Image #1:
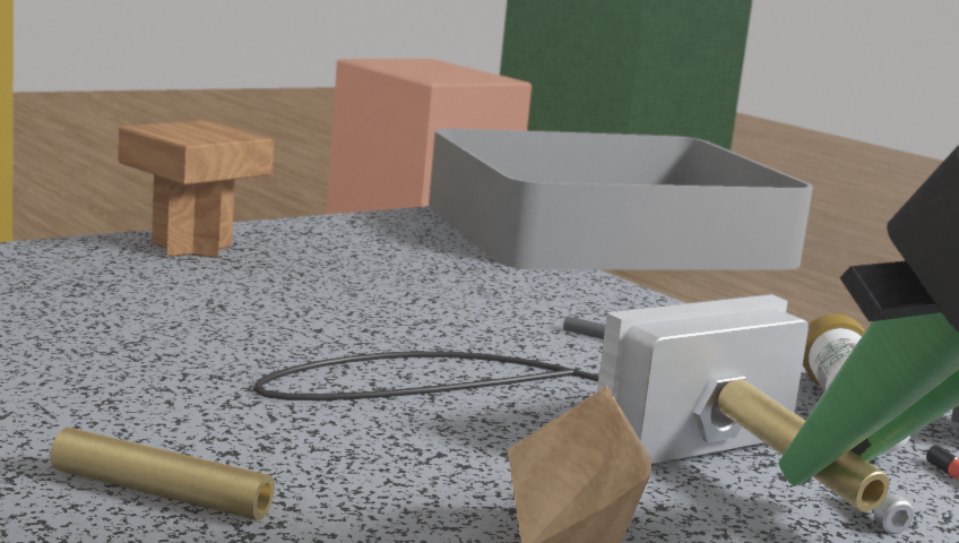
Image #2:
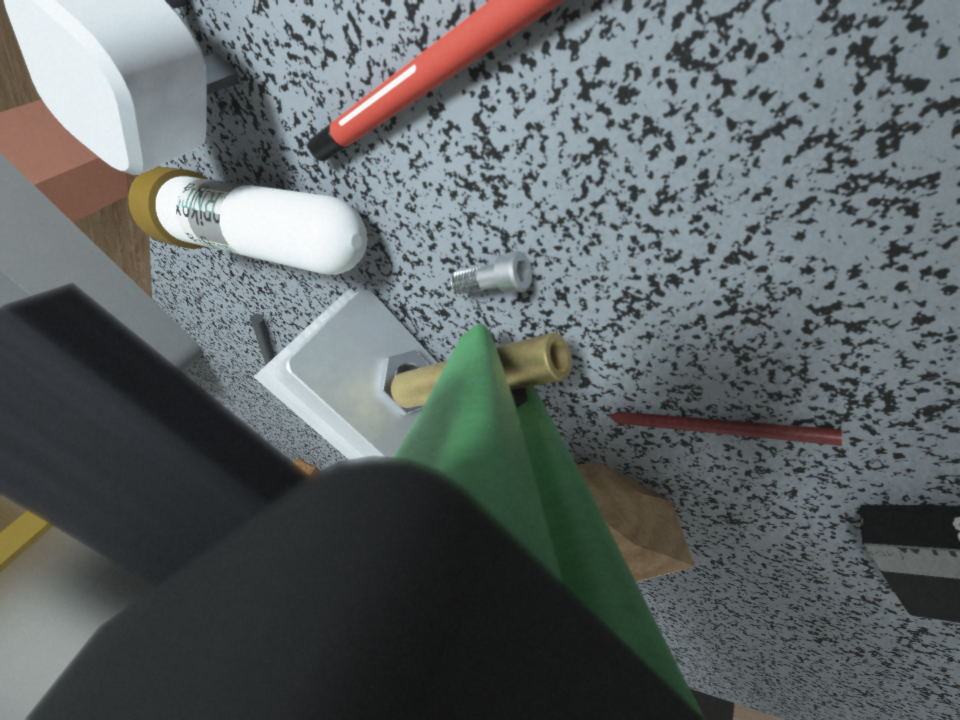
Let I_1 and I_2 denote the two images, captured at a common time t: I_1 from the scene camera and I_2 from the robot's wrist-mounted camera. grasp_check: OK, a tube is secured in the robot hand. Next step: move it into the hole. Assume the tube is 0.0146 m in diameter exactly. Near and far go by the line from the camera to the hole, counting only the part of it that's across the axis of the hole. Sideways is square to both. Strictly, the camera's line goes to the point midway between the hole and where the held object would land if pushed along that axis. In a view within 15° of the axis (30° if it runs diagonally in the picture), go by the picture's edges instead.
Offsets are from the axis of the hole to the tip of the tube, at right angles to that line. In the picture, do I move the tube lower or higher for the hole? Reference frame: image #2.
Move it higher in the picture.
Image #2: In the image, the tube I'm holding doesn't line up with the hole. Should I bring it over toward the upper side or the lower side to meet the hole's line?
upper
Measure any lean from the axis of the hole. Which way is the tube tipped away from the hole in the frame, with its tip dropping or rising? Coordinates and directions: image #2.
rising
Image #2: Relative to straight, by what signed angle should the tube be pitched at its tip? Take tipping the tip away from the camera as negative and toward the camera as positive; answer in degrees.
-6°
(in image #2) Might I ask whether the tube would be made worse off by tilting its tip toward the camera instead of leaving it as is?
Yes
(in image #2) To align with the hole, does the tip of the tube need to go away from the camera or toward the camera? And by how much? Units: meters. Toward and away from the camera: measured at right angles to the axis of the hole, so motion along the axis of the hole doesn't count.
away, 0.0052 m
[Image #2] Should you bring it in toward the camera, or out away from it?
Out away from it
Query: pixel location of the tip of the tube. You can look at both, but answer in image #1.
[734, 397]
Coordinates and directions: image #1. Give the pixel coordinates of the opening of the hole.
[727, 410]
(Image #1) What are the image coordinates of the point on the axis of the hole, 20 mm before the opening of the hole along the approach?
[765, 429]
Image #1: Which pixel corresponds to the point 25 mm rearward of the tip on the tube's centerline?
[777, 426]
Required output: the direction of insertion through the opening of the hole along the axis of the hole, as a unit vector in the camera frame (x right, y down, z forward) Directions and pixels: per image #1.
[-0.54, -0.27, 0.80]
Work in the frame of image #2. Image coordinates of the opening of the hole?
[411, 381]
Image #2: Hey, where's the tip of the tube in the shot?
[405, 390]
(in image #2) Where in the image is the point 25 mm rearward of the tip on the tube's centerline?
[447, 380]
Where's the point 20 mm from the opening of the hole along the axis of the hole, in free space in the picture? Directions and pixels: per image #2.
[438, 372]
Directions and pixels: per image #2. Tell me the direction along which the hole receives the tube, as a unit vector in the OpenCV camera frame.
[-0.64, 0.20, 0.74]
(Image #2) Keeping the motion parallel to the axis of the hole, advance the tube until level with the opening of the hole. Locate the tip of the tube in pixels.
[403, 390]
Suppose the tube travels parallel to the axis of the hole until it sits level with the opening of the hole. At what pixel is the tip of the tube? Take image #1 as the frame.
[730, 394]
